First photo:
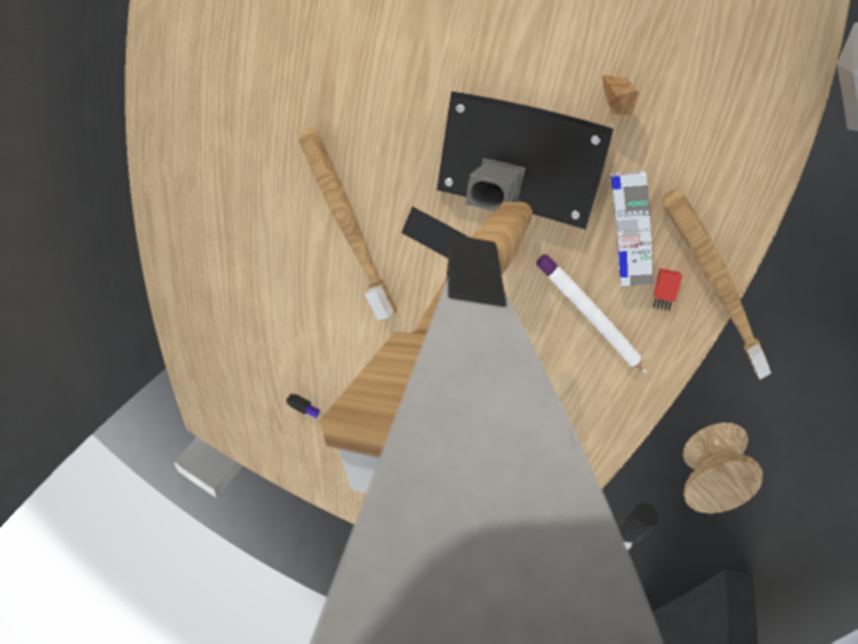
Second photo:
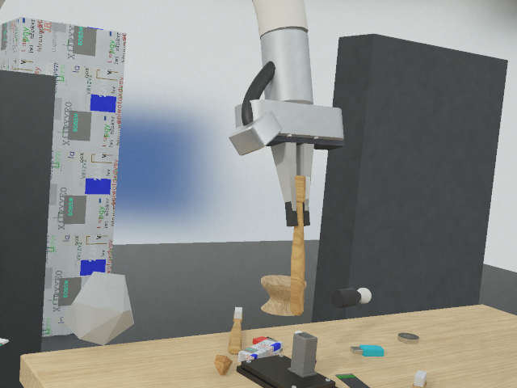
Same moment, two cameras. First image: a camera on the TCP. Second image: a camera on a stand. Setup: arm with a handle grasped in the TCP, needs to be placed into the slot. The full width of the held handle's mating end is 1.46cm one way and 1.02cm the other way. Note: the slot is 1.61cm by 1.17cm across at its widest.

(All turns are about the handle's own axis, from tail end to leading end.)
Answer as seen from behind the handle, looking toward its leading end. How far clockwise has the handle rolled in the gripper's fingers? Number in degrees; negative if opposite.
-14.7
